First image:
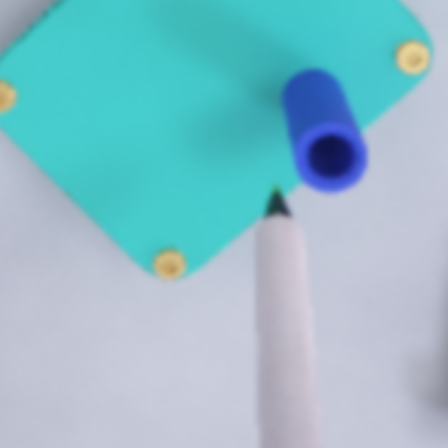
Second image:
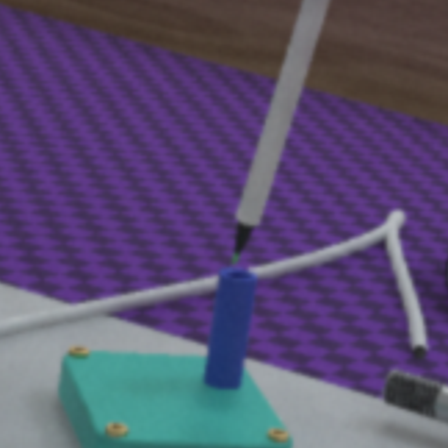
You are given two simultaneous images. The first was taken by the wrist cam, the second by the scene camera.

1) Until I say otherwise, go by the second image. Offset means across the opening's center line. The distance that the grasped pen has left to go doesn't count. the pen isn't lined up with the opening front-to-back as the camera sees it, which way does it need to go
back, away from the camera
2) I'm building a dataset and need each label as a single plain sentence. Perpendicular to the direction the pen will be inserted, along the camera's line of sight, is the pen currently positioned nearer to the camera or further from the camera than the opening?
It is positioned nearer to the camera.
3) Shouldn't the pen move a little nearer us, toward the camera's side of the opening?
No
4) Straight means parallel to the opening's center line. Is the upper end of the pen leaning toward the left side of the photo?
No
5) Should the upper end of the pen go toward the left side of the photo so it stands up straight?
Yes
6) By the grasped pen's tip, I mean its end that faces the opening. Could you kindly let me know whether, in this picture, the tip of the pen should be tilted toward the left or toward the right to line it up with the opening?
The tip should be tilted toward the right.
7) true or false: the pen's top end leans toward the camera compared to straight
true
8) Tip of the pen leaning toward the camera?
No
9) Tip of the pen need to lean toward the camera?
Yes
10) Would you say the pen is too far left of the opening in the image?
Yes
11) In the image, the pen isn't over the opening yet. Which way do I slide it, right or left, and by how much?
Right, 2 mm
